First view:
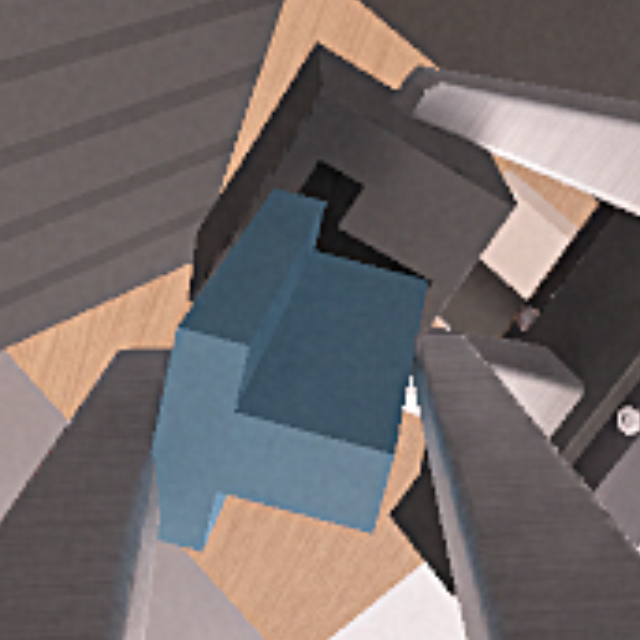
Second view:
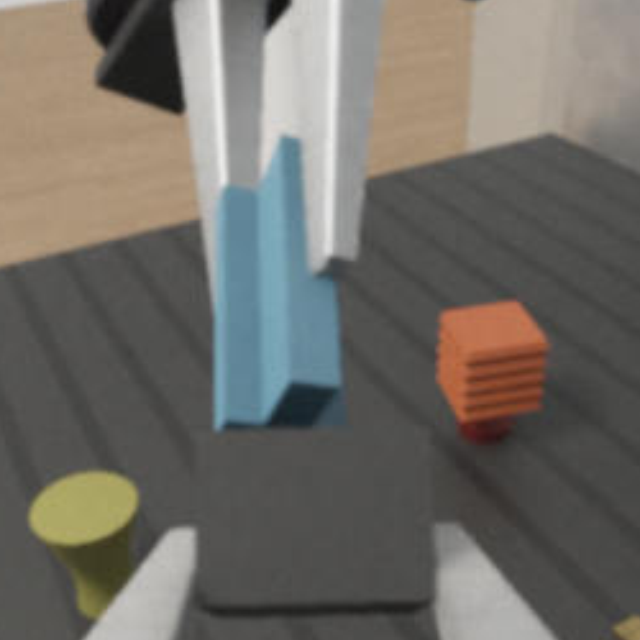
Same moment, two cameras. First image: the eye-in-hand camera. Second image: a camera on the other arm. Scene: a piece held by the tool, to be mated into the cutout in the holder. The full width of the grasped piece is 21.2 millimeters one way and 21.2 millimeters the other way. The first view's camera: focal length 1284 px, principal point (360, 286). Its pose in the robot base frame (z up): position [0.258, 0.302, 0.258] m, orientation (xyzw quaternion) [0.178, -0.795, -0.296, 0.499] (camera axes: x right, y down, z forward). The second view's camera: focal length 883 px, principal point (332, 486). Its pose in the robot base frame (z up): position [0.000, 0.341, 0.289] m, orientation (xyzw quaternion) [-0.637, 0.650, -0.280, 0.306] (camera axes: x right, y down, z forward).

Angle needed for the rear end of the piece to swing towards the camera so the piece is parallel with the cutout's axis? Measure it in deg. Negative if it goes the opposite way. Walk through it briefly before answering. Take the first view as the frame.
Tip at (338, 289)
30 mm back along its center line: (301, 383)
If it were straight, that would be at (353, 406)
The difference has a component of 27.1 px nearer to the camera
At about 8.54 px/mm, that's 27.1 / 8.54 = 3.2 mm
Its rear end leans asin(3.2 / 30) = 6° that way, so its tip points further from the camera
Answer: -6
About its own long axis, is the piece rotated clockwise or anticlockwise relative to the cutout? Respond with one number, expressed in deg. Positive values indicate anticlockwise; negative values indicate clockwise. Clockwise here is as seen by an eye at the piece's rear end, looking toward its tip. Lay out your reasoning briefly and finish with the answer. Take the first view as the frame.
Across its tip, its midline runs from (256, 267) to (420, 311)
Matched to the cutout, that would run from (267, 243) to (409, 335)
So it's rolled about 19° anticlockwise
Answer: 19
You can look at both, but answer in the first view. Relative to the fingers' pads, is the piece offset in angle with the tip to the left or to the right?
right
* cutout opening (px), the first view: (346, 268)
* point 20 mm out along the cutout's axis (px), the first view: (355, 335)
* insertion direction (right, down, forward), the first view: [-0.07, -0.40, 0.91]
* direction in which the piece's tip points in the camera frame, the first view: [0.11, -0.32, 0.94]
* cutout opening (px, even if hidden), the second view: (300, 451)
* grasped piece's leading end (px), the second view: (294, 415)
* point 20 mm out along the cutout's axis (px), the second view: (298, 332)
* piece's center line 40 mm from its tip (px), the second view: (286, 217)
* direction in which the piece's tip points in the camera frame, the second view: [0.05, 0.92, -0.39]
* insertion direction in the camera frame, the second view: [0.03, 0.98, -0.20]
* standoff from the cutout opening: 6.2 mm
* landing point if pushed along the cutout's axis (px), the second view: (295, 453)
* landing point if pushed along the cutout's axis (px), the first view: (336, 270)
